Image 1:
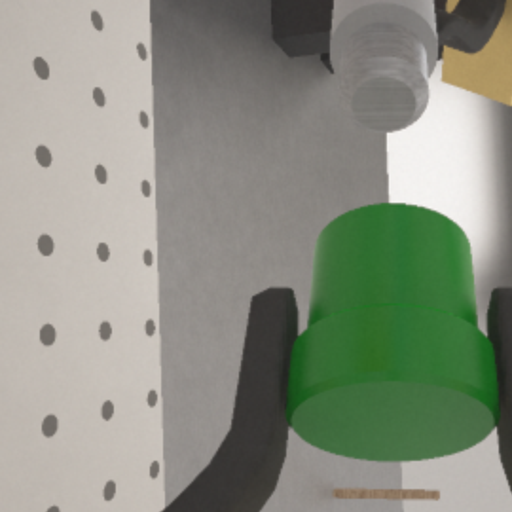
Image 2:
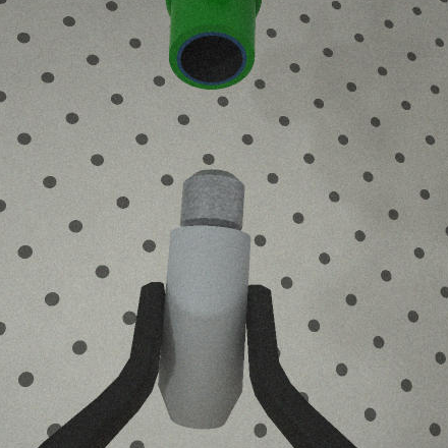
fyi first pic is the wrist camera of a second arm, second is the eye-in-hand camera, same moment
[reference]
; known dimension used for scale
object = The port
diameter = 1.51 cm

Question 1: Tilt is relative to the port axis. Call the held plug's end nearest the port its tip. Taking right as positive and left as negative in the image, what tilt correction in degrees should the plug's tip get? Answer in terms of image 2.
-2°
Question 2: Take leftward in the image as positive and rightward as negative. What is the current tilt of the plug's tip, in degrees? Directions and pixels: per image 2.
-2°
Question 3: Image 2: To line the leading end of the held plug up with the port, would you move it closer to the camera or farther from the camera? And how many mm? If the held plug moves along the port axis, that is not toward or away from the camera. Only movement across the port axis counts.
closer, 1.4 mm
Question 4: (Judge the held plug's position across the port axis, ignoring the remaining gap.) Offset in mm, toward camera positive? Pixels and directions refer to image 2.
-1.4 mm
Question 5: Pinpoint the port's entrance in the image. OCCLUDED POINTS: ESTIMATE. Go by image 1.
[392, 256]
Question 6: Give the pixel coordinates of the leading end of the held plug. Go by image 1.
[383, 105]
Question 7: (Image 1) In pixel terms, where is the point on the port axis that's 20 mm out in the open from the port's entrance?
[392, 152]
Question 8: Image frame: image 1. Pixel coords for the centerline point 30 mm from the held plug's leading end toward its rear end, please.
[383, 7]
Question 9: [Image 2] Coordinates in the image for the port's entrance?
[211, 61]
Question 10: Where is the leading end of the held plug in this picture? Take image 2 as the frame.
[214, 178]
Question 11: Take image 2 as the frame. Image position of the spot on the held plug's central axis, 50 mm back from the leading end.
[199, 394]
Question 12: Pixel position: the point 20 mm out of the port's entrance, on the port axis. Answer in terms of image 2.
[209, 138]
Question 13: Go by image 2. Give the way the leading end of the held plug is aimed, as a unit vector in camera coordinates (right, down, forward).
[0.07, -0.99, 0.10]
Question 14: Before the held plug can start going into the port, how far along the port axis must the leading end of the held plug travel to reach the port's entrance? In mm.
29.2 mm
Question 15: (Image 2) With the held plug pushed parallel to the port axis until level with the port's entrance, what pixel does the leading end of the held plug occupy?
[217, 65]
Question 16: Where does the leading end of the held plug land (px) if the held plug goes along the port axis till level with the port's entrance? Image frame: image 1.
[381, 248]
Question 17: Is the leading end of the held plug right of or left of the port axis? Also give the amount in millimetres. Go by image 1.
left, 1.4 mm
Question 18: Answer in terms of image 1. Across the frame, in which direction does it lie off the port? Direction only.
left
